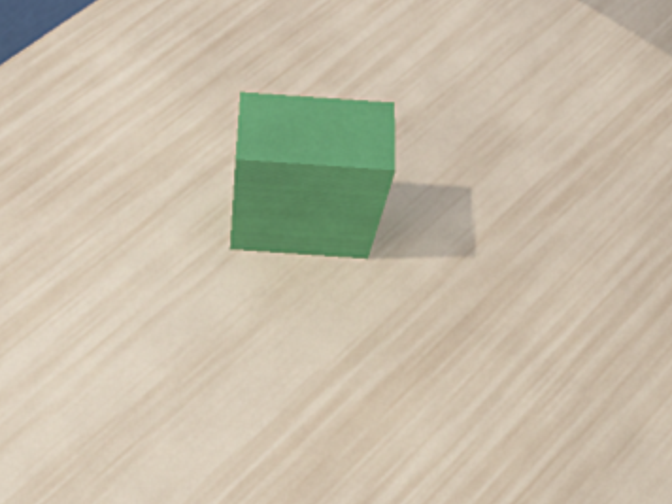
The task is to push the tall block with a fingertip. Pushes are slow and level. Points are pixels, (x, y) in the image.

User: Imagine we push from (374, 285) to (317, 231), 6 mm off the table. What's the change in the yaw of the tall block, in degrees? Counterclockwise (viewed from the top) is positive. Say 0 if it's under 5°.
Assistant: 21
